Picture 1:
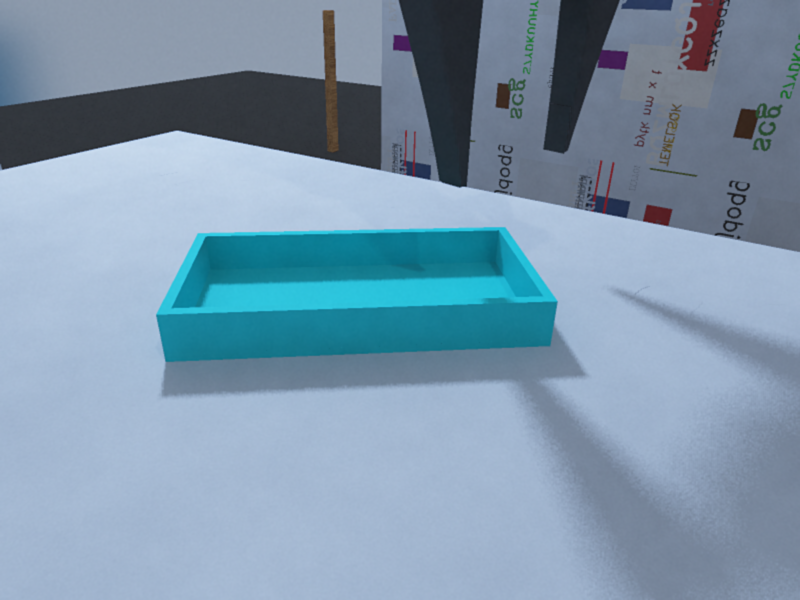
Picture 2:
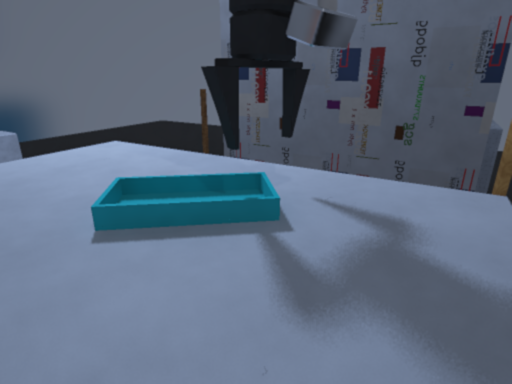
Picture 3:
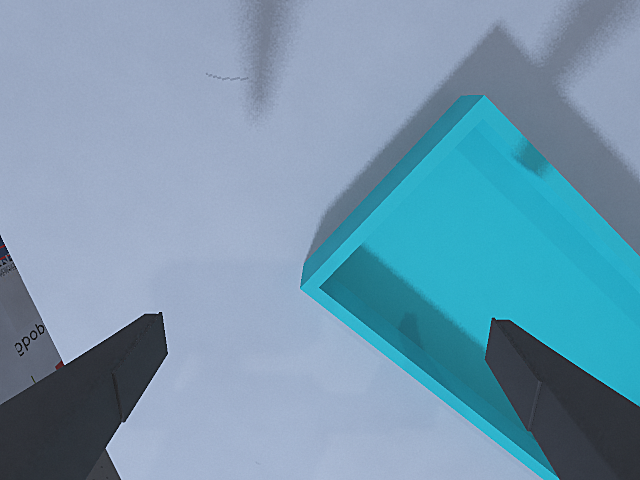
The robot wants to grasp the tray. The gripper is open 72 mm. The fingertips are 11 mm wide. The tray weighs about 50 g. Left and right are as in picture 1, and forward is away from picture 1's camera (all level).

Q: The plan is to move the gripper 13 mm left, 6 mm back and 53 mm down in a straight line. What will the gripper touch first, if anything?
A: The tray
